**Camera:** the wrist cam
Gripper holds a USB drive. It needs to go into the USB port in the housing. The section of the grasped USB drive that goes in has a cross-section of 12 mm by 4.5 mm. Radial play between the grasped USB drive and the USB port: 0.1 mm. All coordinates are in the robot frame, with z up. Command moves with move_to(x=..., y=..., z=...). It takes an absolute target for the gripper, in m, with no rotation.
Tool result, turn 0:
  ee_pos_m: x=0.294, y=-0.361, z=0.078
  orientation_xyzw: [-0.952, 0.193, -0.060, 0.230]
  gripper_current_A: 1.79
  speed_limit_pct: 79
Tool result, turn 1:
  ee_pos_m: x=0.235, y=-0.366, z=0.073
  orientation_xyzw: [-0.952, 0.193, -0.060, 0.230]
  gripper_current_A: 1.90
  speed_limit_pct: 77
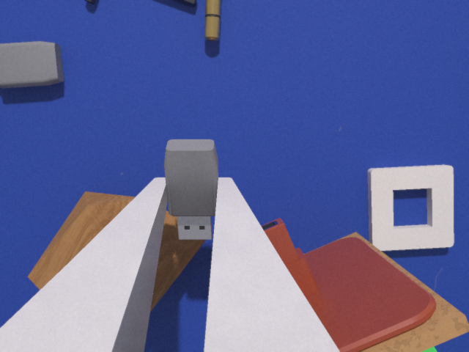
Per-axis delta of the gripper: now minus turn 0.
x=-0.059, y=-0.005, z=-0.005
